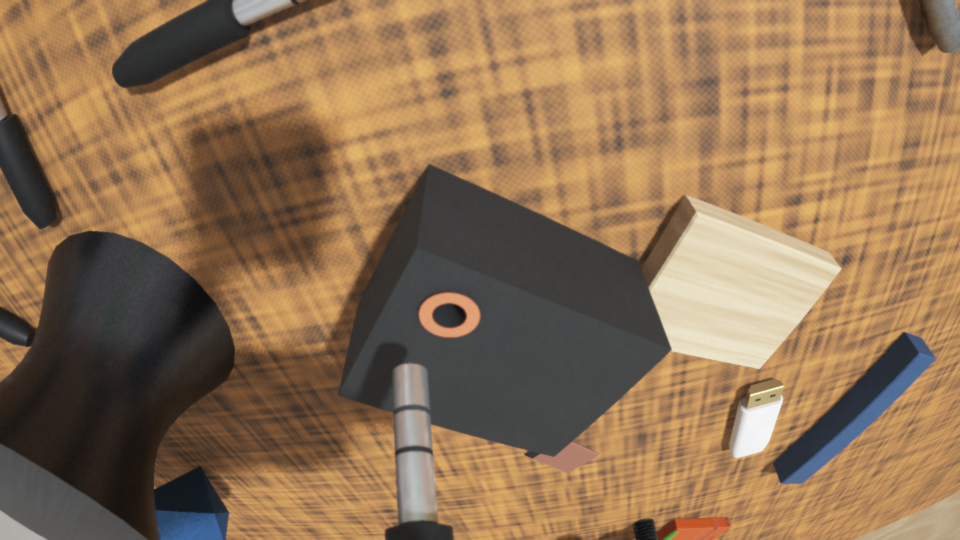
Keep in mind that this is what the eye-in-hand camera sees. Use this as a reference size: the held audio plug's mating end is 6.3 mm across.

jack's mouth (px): (449, 315)
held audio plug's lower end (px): (409, 367)
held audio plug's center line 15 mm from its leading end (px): (413, 444)
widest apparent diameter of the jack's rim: 35 px
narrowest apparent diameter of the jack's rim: 25 px
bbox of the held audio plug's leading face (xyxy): [397, 361, 421, 373]
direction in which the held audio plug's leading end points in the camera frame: [-0.11, -0.76, 0.64]
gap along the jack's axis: 10 mm
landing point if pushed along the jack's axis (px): (413, 328)
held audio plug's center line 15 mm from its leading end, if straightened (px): (403, 436)
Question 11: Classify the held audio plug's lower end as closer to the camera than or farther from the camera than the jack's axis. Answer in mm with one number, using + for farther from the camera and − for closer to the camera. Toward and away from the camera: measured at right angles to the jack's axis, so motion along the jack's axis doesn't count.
+4
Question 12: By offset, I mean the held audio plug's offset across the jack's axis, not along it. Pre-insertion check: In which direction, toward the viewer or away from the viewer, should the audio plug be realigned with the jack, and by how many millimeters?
Toward the viewer, 4 mm
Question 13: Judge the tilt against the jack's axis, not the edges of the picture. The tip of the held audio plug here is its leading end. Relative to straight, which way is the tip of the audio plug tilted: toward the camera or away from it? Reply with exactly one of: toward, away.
toward
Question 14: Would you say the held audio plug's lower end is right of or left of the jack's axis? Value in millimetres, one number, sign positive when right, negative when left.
-7
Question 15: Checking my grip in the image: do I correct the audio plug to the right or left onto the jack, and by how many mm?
Right, 7 mm
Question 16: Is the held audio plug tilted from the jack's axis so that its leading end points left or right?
left
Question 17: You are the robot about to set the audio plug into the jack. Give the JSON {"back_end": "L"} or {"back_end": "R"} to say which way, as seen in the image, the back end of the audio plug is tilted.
{"back_end": "R"}
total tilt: 12 degrees
